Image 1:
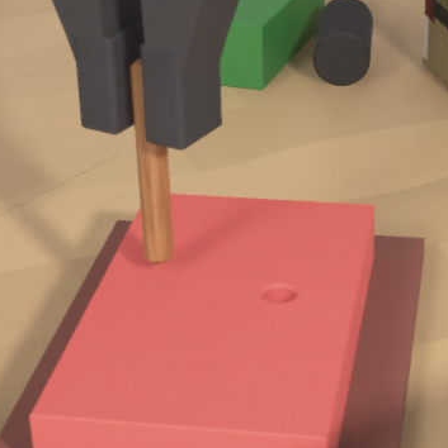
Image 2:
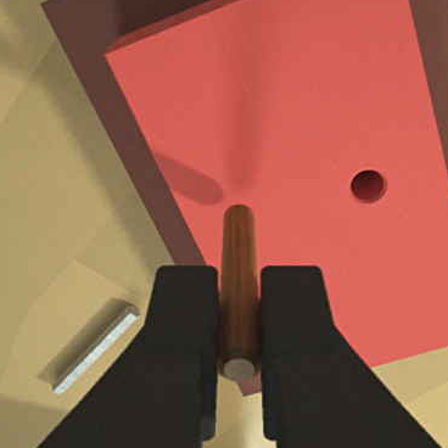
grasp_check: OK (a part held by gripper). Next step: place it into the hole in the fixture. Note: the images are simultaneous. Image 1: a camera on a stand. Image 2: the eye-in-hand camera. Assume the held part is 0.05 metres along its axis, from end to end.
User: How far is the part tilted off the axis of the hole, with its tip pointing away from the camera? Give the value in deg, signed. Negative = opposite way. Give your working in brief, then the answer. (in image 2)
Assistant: If it were straight, the part would be seen about 28° from end-on
It's seen about 28° from end-on
Its rear end leans 28 - 28 = 0°
Answer: 0
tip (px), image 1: (159, 259)
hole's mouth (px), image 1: (279, 293)
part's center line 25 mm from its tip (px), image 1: (153, 164)
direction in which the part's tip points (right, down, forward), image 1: [0.01, 0.87, 0.50]
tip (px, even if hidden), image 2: (239, 215)
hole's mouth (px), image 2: (367, 186)
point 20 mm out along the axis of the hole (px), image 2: (387, 229)
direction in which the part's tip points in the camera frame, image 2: [0.00, -0.48, 0.88]
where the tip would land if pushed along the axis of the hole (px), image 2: (239, 207)
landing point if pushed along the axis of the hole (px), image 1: (160, 274)
